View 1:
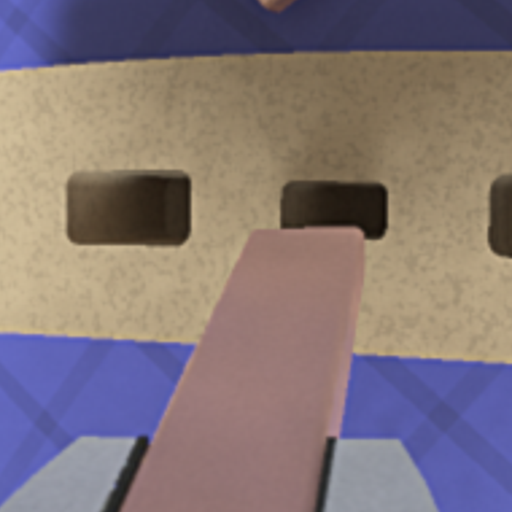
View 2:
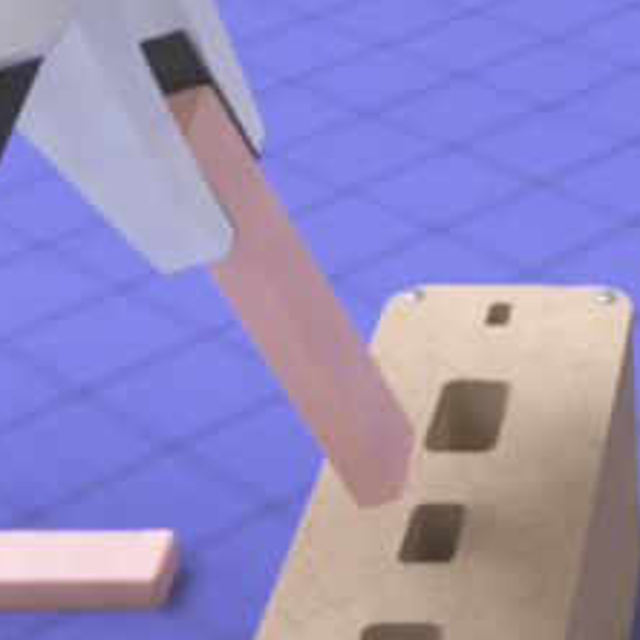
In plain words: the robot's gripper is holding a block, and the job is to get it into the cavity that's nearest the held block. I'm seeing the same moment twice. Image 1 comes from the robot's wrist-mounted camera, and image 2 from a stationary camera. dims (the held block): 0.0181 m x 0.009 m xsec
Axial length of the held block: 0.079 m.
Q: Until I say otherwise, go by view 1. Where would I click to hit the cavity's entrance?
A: x=333, y=210
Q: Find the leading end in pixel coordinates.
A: x=307, y=253
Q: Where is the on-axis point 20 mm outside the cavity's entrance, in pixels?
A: x=293, y=209
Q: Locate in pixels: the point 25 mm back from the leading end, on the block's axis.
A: x=286, y=319
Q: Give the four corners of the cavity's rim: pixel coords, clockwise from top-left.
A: x=281, y=180, x=388, y=182, x=387, y=241, x=279, y=237
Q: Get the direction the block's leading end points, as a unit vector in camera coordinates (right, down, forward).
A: [0.00, -0.47, 0.88]
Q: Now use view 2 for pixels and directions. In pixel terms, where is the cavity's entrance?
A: x=433, y=532
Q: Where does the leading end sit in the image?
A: x=388, y=470
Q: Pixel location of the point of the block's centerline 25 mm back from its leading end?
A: x=325, y=367
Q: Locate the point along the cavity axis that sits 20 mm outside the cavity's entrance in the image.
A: x=424, y=434
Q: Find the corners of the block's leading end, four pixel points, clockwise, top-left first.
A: x=376, y=443, x=413, y=433, x=401, y=499, x=363, y=508
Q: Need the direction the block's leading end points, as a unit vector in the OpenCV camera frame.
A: [0.35, 0.77, 0.54]
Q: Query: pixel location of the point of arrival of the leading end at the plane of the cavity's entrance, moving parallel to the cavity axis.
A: x=394, y=531
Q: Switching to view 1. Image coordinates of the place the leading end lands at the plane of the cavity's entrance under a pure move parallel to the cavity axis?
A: x=331, y=250
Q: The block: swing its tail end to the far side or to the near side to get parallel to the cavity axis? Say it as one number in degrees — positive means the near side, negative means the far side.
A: -11
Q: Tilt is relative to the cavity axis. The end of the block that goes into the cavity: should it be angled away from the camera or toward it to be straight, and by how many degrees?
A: Toward the camera, 11°
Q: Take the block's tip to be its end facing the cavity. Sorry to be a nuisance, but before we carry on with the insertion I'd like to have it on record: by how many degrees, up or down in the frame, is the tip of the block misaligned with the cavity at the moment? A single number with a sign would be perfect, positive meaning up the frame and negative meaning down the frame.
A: +19°
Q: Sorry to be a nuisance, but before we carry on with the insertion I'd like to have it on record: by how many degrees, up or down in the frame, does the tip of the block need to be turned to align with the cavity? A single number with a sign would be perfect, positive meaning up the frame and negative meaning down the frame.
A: -19°
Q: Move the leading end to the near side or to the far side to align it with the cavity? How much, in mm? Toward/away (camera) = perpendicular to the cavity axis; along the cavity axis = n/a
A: Near side, 0.6 mm
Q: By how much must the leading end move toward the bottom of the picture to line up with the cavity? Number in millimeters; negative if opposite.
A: -6.8
